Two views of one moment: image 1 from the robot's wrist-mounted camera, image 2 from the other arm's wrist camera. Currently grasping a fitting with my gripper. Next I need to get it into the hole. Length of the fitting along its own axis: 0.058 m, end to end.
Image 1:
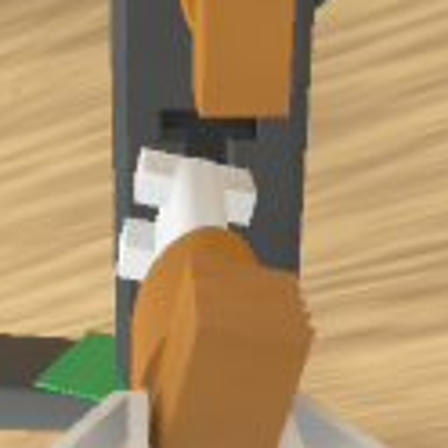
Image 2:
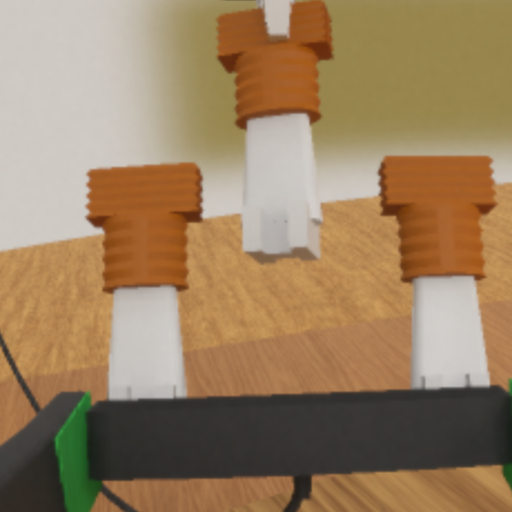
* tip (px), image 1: x=182, y=207
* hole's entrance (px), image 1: x=208, y=155
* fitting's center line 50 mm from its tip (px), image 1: x=208, y=412
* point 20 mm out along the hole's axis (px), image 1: x=217, y=200
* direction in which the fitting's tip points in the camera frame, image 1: [-0.03, -0.41, 0.91]
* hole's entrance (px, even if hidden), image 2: x=299, y=396
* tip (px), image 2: x=282, y=255
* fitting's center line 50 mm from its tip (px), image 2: x=275, y=45
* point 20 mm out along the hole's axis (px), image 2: x=295, y=303
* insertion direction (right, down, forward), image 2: [0.04, 0.99, -0.09]
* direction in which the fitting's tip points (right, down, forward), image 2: [0.04, 0.99, -0.09]
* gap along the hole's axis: 29.3 mm
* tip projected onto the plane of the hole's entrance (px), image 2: x=287, y=395
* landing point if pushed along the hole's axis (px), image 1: x=174, y=140
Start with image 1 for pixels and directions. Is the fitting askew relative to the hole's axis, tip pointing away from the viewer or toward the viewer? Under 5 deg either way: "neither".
neither
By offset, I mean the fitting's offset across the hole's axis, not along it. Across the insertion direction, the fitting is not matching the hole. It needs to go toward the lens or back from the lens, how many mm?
Back from the lens, 3.2 mm.
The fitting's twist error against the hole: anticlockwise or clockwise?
The twist error is clockwise.
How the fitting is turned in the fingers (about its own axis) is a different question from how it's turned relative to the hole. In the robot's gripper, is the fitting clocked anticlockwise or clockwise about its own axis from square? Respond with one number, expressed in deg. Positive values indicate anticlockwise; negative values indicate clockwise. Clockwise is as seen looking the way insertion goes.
-13.0
